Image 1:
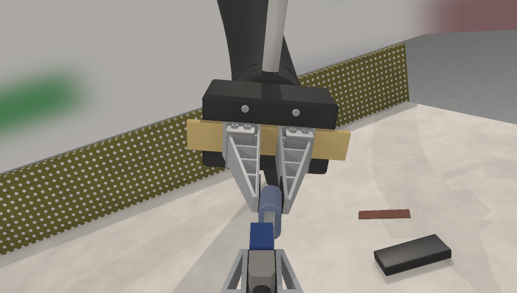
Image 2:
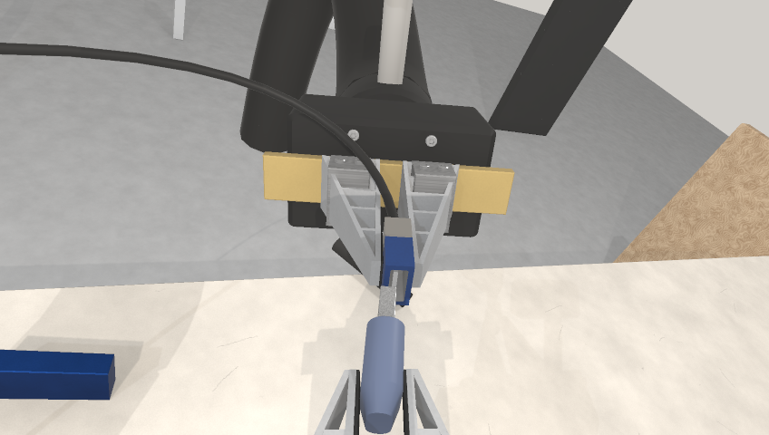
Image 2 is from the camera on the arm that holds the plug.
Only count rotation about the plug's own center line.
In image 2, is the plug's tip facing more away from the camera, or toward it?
away
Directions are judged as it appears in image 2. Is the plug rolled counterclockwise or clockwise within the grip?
clockwise
